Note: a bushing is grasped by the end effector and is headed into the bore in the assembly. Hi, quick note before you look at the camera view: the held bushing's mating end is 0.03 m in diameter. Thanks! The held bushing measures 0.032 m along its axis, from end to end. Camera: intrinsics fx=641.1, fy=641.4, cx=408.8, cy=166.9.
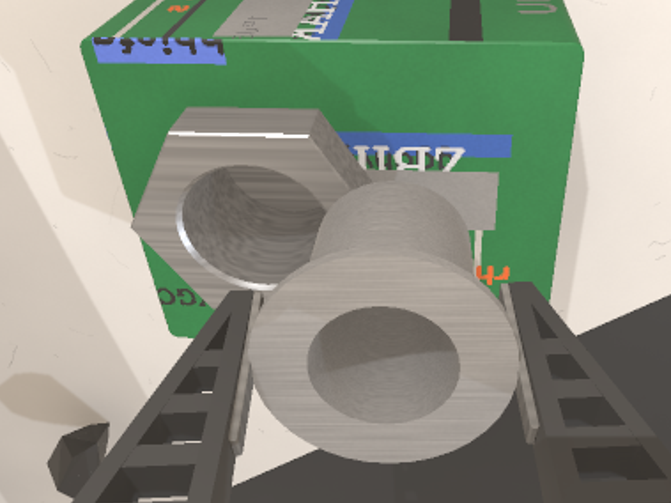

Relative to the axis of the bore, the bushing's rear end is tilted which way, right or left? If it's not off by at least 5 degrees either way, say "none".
none
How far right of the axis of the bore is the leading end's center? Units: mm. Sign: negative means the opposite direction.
27.2
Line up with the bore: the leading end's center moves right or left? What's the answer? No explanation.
left
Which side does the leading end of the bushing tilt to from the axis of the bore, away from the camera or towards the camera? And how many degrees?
away, 8 degrees
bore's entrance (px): (255, 232)
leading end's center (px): (393, 249)
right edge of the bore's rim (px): (328, 251)
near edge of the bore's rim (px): (267, 172)
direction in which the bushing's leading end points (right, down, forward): [0.03, -0.43, 0.90]
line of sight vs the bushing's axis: 33 degrees
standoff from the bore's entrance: 3.1 mm
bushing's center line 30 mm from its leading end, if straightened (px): (376, 374)
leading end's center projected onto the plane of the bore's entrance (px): (395, 239)
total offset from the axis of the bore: 28.2 mm
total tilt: 8 degrees
